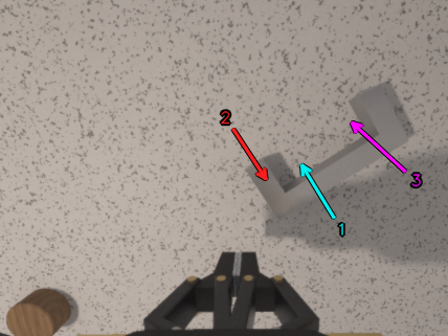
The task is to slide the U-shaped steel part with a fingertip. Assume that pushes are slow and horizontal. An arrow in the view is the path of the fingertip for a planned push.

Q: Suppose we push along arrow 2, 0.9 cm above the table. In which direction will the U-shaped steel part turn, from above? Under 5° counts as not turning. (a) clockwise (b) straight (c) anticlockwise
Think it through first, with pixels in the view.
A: The push goes from [233, 129] to [265, 178].
In the view, it goes mostly down.
The center of mass is at [326, 162].
The push's line passes left of the center of mass.
Pushing down, left of the center of mass, turns it counterclockwise.
Answer: c
